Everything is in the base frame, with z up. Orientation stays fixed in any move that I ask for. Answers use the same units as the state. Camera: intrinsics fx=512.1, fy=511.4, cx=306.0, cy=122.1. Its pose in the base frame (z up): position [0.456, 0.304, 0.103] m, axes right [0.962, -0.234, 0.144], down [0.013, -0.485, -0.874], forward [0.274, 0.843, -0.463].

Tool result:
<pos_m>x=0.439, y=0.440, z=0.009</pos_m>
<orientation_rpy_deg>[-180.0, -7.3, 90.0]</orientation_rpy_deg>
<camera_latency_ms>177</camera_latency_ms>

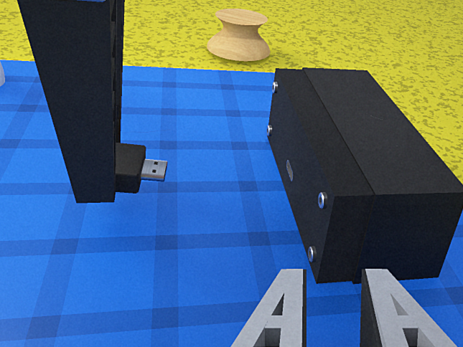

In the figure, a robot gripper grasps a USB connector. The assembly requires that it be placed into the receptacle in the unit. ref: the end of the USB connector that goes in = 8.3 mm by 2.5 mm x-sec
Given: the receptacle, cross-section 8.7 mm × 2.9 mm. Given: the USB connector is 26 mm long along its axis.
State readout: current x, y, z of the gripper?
x=0.439, y=0.440, z=0.009
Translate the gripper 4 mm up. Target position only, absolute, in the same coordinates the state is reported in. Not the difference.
x=0.439, y=0.440, z=0.013
